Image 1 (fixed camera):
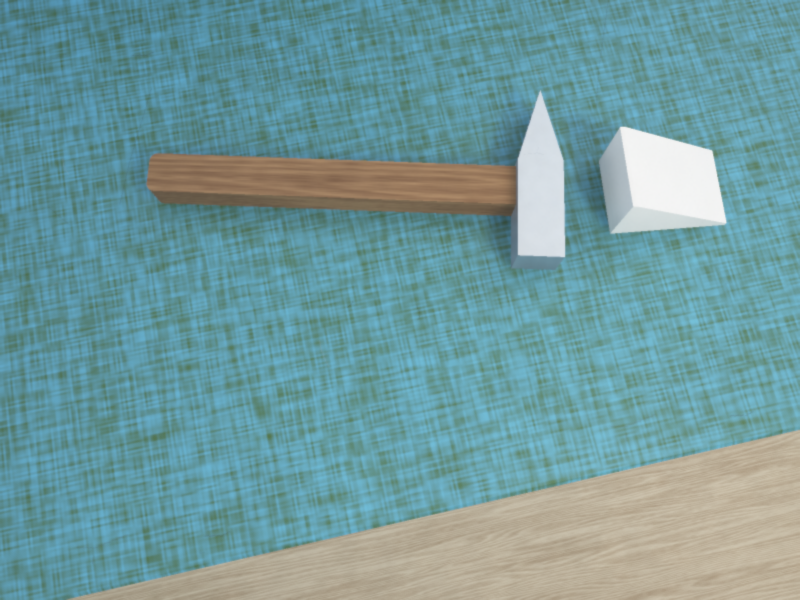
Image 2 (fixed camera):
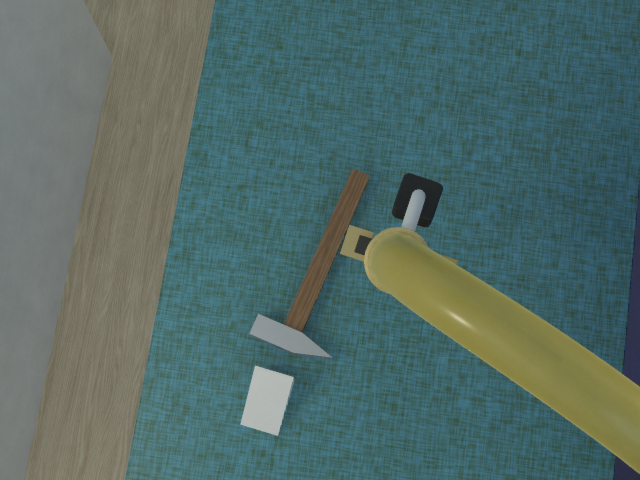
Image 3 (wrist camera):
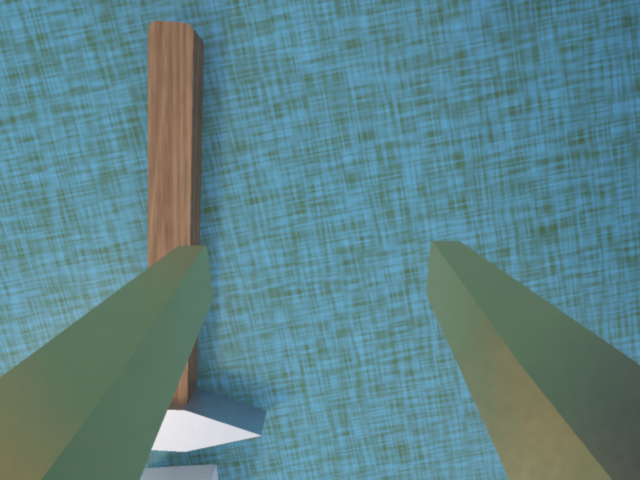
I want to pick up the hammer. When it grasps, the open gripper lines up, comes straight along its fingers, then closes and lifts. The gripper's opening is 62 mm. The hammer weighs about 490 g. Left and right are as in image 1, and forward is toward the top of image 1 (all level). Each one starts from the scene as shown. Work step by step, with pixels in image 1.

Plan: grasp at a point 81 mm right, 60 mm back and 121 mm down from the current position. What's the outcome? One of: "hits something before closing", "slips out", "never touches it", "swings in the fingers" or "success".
Open fingertips: [461, 99] and [467, 195]
Their height above the table: 12 mm
Way in: a finger hits the hammer at [484, 190].
Answer: hits something before closing

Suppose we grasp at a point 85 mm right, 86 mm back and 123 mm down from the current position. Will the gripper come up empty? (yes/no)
Open fingertips: [468, 141] and [475, 239]
Their height above the table: 9 mm
Way in: clear.
The fingers overlap it by 13 mm from their tips.
Width at the pads: 24 mm
Once gripped, the pads press on it head-on.
Weight: about 490 g
Center of mass: [511, 194]
The pads can hold that.
Answer: no

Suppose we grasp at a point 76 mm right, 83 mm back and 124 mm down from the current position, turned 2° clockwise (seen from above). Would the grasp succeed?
Open fingertips: [455, 136] and [457, 233]
Their height above the table: 9 mm
Way in: clear.
The fingers overlap it by 13 mm from their tips.
Width at the pads: 24 mm
Once gripped, the pads press on it head-on.
Weight: about 490 g
Center of mass: [511, 194]
The pads can hold that.
Answer: Yes
